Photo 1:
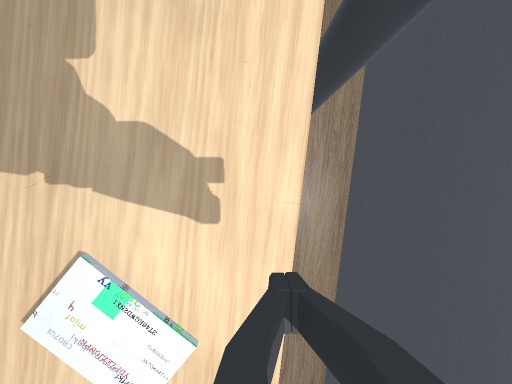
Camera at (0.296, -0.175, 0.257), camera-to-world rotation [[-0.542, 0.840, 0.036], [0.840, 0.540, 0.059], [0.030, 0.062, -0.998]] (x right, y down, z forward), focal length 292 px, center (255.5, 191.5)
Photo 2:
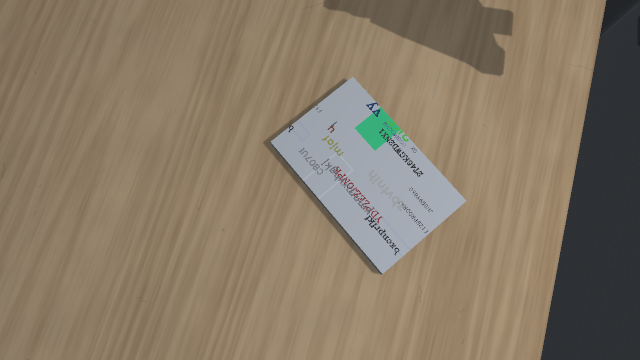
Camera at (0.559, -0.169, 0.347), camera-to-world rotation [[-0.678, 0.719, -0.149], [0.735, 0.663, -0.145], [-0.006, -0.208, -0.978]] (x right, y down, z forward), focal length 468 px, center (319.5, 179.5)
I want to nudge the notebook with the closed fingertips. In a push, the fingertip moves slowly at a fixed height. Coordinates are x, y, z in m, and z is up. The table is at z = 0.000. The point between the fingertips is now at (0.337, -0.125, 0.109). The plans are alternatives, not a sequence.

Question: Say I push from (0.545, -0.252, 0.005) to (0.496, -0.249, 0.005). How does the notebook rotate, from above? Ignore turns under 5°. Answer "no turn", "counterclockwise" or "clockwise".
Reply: clockwise

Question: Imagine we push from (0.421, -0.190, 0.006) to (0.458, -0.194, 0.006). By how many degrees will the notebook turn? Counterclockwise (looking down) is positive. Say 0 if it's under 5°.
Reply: 0
